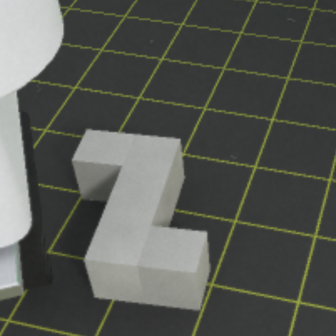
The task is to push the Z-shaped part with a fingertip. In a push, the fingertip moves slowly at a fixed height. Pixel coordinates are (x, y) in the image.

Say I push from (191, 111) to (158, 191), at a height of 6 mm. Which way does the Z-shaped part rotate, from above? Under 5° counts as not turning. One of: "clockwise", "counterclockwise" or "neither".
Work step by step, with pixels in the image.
In the image, it goes mostly down.
The center of mass is at (139, 214). Projected to the push's height, it's at (141, 223).
The push's line passes through the center of mass.
Pushing down, through the center of mass, slides it with almost no turn.
Answer: neither
